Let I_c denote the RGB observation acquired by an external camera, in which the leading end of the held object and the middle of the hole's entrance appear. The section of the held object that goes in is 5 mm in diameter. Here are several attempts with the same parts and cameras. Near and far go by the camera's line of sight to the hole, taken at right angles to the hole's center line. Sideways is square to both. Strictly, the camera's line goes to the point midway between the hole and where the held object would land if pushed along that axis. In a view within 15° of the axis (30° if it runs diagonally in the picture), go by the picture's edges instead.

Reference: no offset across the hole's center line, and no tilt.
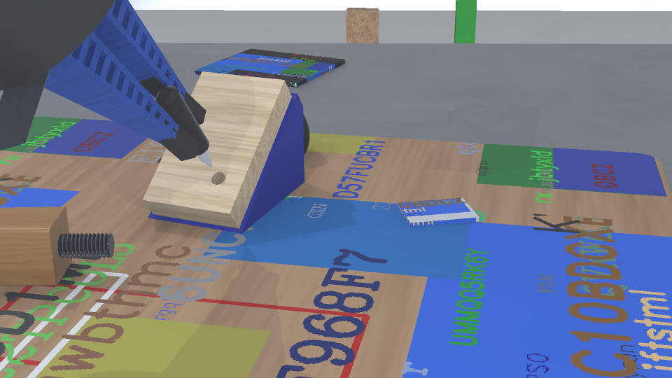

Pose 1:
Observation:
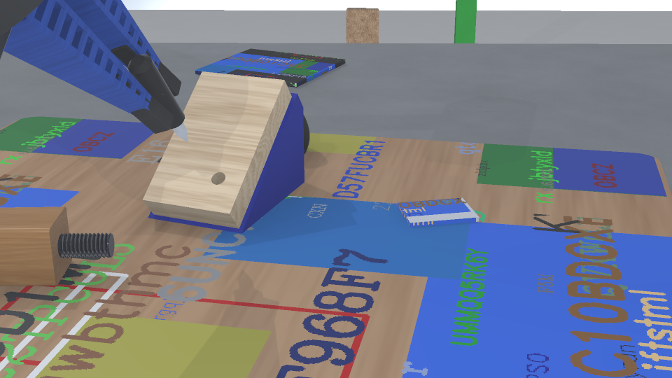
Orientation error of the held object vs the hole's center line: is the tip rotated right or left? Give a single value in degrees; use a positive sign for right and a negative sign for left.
0

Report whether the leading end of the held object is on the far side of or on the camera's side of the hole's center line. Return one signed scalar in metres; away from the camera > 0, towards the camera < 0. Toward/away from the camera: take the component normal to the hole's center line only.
0.0021

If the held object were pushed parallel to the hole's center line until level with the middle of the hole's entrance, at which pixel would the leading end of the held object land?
[210, 178]

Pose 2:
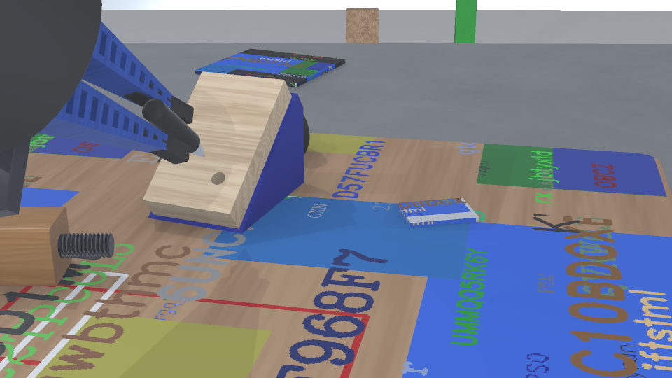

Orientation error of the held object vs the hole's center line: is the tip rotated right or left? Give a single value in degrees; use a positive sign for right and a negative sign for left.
8

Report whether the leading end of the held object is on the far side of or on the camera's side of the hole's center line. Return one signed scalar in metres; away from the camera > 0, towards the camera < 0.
0.0047

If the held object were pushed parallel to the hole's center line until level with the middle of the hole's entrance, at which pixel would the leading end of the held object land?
[213, 171]

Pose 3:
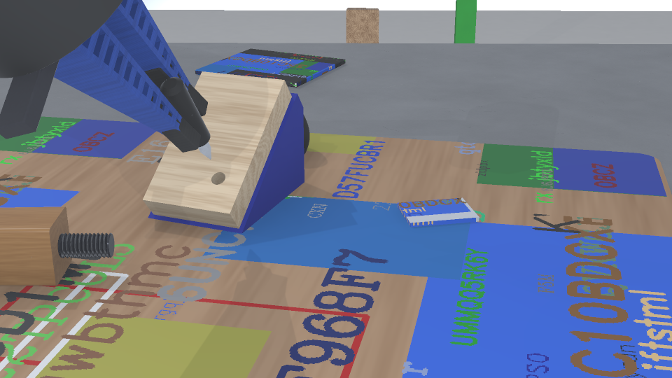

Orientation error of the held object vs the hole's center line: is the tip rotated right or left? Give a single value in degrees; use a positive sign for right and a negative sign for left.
-2

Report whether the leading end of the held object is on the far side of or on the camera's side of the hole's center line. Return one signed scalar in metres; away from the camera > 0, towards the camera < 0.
0.0020

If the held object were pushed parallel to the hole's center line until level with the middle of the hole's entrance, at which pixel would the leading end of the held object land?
[219, 173]

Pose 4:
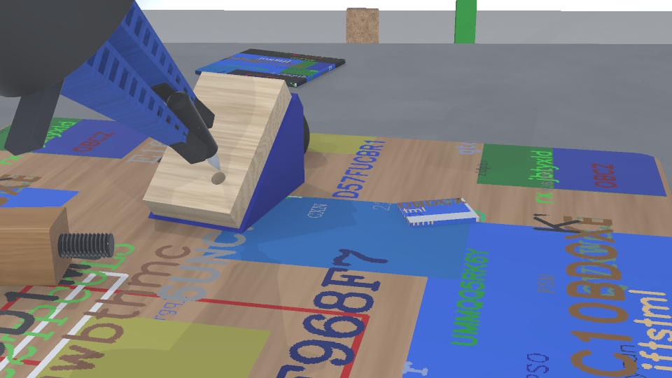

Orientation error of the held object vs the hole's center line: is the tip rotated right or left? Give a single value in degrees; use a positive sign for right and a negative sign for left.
0

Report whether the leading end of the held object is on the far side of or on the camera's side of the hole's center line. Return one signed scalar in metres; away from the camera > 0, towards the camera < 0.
0.0038

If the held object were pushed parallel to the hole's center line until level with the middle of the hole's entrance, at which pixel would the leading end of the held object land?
[219, 169]

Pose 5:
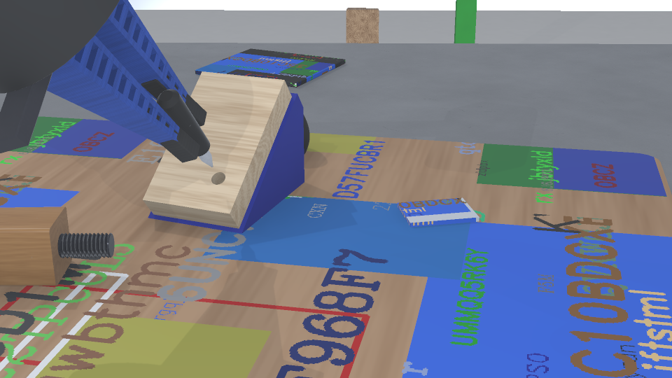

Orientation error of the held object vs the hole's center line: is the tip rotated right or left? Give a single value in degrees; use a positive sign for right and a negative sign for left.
1

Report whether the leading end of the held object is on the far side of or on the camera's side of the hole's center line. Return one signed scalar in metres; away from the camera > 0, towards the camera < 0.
0.0023

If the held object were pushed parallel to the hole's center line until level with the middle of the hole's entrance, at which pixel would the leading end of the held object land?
[217, 174]

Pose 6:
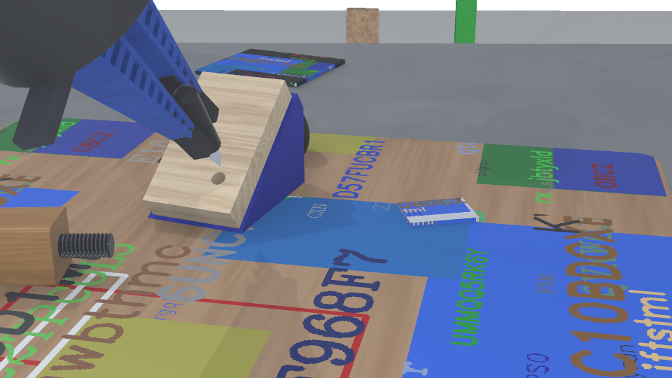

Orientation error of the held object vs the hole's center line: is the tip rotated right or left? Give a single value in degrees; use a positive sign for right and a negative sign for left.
-3

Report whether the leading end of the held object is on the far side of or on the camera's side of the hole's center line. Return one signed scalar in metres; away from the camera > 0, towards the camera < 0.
-0.0036

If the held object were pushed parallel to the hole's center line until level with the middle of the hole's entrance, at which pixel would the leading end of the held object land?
[228, 179]

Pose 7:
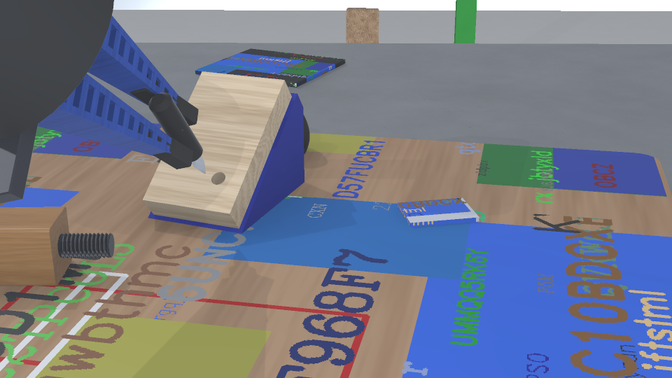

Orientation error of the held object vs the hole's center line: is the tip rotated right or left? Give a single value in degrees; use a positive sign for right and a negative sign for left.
0

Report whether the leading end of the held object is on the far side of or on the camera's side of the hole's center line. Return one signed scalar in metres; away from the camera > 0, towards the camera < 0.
-0.0021

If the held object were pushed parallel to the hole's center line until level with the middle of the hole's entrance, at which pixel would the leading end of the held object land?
[213, 185]
